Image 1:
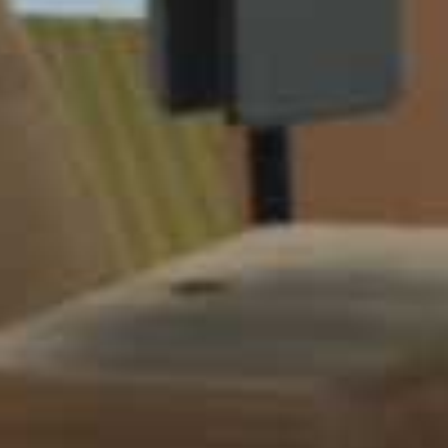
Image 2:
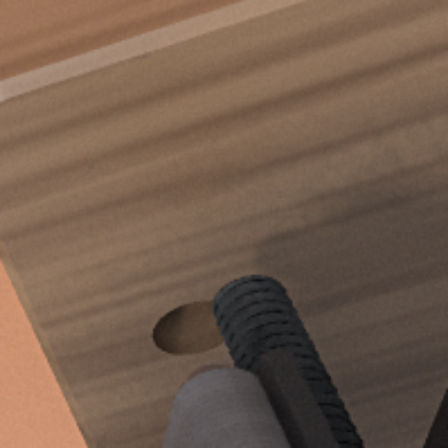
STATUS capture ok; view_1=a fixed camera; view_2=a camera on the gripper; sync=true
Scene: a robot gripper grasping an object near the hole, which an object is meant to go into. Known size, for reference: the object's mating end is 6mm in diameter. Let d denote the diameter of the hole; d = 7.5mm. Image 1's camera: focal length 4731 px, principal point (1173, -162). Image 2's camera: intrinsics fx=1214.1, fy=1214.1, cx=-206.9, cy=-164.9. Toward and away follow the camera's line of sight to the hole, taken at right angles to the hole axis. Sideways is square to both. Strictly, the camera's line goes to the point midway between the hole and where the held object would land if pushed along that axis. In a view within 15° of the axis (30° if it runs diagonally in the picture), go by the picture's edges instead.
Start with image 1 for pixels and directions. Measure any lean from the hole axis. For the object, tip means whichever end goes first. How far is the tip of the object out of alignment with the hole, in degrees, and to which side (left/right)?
2 degrees, left
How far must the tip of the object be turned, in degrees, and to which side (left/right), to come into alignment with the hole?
2 degrees, right
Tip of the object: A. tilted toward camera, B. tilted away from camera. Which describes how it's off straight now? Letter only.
A
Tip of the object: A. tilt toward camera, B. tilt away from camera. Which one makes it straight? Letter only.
B
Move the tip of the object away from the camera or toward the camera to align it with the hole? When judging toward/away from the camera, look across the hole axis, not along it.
toward
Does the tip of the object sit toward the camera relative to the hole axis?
no
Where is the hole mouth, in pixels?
(199, 286)
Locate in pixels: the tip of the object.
(272, 223)
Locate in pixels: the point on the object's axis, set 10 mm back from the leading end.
(268, 146)
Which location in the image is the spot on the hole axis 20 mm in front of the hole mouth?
(185, 131)
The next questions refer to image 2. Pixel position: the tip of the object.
(247, 299)
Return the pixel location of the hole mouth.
(195, 328)
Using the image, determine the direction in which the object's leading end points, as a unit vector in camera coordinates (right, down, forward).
[-0.06, -0.49, 0.87]
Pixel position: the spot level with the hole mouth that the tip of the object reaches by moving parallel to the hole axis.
(220, 239)
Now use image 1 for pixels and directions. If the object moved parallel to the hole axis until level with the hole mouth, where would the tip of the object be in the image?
(276, 267)
